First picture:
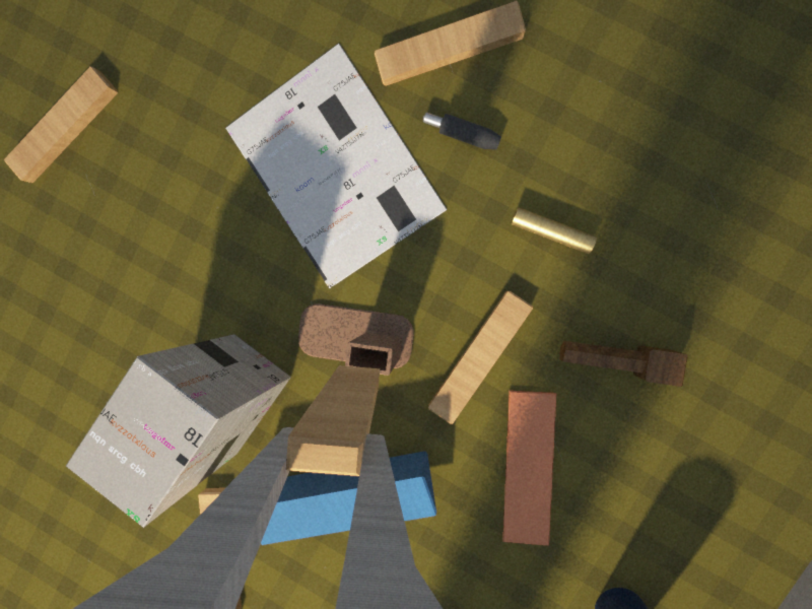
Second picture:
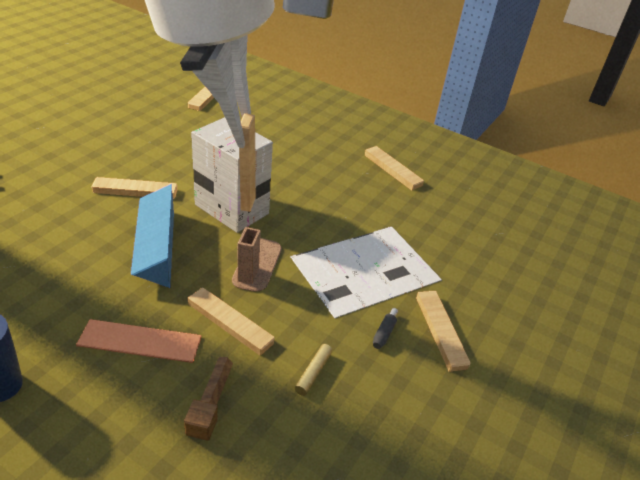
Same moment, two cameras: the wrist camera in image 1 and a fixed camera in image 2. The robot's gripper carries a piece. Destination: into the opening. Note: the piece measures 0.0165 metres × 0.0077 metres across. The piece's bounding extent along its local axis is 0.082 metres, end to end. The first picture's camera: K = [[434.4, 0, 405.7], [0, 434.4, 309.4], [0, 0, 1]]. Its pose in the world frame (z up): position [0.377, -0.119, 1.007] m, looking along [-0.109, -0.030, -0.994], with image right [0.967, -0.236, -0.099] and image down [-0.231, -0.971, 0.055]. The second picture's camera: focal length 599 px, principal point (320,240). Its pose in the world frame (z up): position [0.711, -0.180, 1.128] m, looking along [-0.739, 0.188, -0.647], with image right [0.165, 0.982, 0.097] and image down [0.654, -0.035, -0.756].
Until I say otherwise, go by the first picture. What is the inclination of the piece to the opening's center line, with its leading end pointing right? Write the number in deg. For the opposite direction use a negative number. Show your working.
Leading end at (358,376)
50 mm back along its center line: (342,413)
If it were straight, that would be at (323,411)
The difference has a component of 19.0 px right
At about 3.36 px/mm, that's 19.0 / 3.36 = 5.7 mm
Its rear end leans asin(5.7 / 50) = 7° that way, so its leading end points left
So: -7
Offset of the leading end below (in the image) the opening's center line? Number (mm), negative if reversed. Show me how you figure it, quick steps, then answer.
Leading end at (358,376), opening at (368,358)
Gap along the axis ≈ 35.0 mm
Pushed straight in, it lands at (373,361)
Its miss has a component of 2.4 px toward the bottom of the picture
Scale that way ≈ 2.04 px/mm
Offset = 2.4 / 2.04 = 1.2 mm
So: +1.2
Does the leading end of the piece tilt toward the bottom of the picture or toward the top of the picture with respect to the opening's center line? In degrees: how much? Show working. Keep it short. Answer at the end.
Leading end at (358,376)
50 mm back along its center line: (342,413)
If it were straight, that would be at (323,411)
The difference has a component of 2.1 px toward the bottom of the picture
At about 3.39 px/mm, that's 2.1 / 3.39 = 0.6 mm
Its rear end leans asin(0.6 / 50) = 1° that way, so its leading end points toward the top of the picture
So: up, 1°
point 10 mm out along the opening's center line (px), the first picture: (364,362)
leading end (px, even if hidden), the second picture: (248,204)
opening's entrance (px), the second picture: (249,236)
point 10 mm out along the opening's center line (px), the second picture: (249,227)
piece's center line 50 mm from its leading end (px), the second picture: (247,155)
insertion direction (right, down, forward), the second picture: [-0.10, 0.76, 0.65]
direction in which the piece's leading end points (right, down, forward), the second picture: [-0.08, 0.68, 0.73]
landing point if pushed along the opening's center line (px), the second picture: (247,238)
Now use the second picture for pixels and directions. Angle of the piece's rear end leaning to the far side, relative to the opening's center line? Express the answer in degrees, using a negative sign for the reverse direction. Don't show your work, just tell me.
-6
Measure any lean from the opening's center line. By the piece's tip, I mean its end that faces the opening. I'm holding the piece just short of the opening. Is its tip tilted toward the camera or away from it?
Away from the camera.
